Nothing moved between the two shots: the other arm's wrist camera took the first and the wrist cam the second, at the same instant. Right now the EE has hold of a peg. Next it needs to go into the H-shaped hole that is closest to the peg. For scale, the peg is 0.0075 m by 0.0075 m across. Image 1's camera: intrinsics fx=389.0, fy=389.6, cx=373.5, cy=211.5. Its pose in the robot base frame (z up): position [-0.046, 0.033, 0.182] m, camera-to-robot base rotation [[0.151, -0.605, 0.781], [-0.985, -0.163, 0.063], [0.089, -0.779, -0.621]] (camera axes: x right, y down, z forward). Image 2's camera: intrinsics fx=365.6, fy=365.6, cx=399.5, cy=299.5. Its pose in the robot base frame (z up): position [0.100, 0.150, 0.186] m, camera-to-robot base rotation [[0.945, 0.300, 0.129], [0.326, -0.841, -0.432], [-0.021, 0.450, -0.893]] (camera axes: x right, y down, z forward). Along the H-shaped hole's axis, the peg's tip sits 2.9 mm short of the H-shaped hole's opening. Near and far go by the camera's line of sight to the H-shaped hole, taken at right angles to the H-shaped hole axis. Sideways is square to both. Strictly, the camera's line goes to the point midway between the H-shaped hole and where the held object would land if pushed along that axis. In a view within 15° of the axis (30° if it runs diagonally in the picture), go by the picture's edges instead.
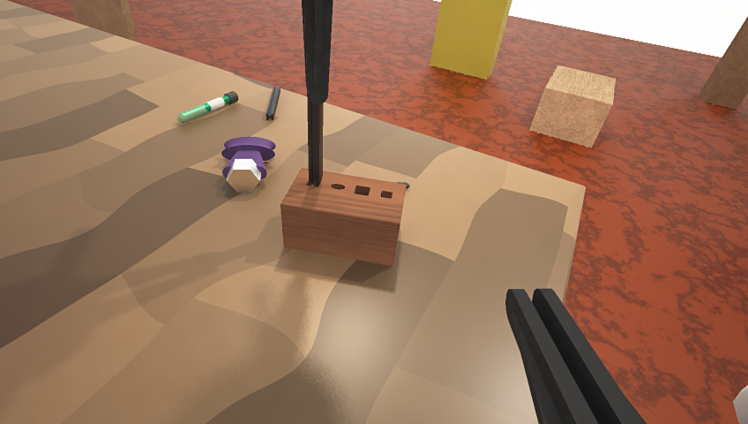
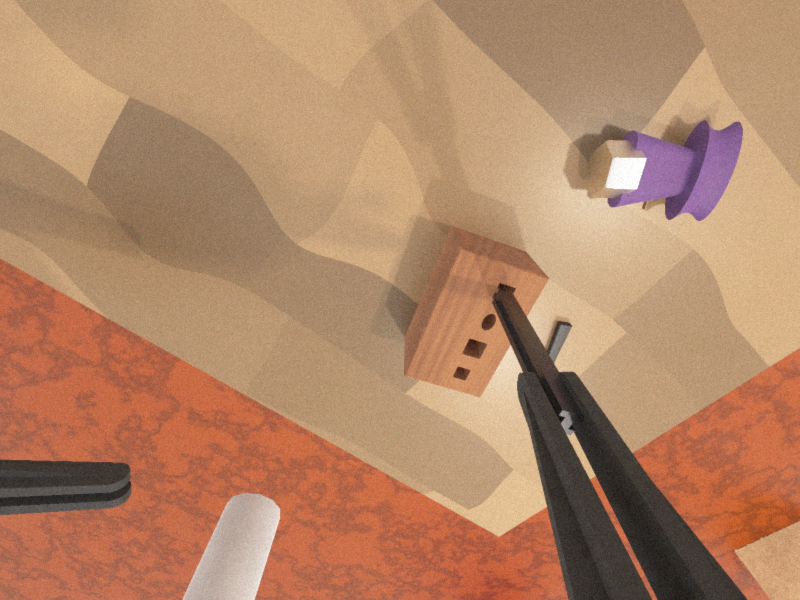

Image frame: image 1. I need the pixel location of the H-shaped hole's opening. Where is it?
(313, 182)

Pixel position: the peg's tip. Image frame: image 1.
(315, 180)

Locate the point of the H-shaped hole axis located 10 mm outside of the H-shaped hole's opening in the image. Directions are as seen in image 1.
(313, 170)

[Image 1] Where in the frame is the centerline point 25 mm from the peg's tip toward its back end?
(315, 147)

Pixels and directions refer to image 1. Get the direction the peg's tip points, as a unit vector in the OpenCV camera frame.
[-0.09, 0.78, 0.62]

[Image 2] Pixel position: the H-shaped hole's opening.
(504, 293)

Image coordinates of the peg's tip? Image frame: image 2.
(502, 298)

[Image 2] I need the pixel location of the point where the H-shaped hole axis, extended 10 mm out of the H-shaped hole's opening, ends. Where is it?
(509, 302)

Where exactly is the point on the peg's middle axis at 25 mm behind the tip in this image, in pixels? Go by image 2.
(516, 325)

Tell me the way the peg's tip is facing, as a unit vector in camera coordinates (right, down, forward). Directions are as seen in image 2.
[0.02, -0.45, 0.89]

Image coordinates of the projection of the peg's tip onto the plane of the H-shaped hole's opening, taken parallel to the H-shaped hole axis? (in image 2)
(501, 295)

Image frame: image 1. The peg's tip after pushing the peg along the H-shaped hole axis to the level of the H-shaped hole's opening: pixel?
(315, 183)

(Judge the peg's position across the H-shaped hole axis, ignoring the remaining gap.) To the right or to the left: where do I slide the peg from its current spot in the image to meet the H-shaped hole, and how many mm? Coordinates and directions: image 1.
To the left, 1 mm

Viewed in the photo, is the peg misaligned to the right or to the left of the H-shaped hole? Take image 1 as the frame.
Right

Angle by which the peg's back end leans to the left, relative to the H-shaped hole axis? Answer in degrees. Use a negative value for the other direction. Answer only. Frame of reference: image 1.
0

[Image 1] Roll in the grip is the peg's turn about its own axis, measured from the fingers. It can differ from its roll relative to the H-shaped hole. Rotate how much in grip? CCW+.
+23°

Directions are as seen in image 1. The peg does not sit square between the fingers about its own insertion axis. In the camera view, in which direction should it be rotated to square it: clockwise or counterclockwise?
Counterclockwise

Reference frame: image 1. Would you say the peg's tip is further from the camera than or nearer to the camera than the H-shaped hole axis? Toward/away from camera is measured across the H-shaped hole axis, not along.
Nearer

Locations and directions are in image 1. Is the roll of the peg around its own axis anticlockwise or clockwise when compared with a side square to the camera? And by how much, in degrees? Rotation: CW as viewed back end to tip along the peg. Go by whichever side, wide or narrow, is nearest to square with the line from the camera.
Unclear from this view: somewhere between 33 degrees clockwise and 5 degrees anticlockwise. I'd look again from closer, or from another side.

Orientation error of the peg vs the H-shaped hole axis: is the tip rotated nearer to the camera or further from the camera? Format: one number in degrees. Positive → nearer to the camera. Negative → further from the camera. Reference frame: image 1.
0
